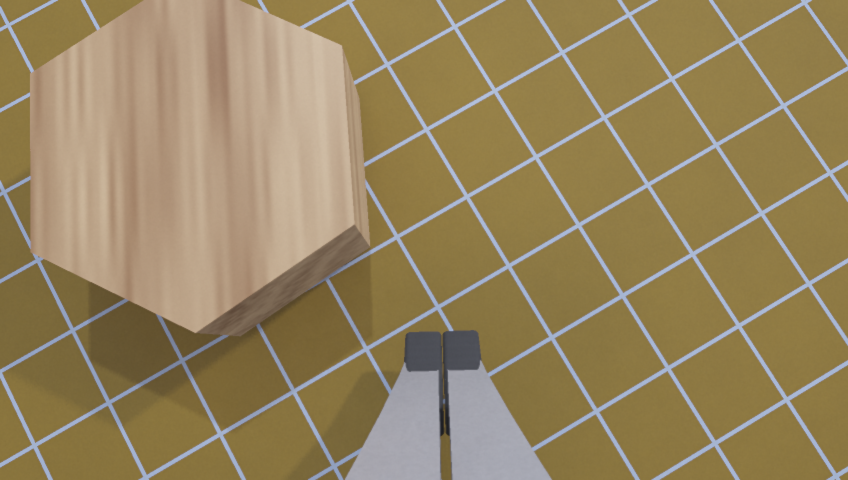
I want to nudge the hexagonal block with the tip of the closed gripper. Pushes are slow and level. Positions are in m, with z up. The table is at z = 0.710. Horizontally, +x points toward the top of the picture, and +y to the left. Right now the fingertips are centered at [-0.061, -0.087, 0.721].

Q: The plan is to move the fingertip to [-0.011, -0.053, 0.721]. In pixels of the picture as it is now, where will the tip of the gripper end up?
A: [291, 120]

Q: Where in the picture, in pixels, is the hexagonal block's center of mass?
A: [213, 166]

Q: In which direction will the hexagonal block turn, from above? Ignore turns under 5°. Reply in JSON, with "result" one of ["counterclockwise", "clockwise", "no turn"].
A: {"result": "counterclockwise"}

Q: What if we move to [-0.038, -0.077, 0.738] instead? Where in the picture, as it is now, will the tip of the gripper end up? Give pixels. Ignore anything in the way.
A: [388, 224]

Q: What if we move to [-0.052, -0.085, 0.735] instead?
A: [434, 300]

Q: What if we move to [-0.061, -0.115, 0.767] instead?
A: [635, 342]

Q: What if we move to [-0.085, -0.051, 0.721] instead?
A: [269, 463]

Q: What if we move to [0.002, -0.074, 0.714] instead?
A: [387, 73]

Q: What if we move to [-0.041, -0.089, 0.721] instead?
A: [453, 252]
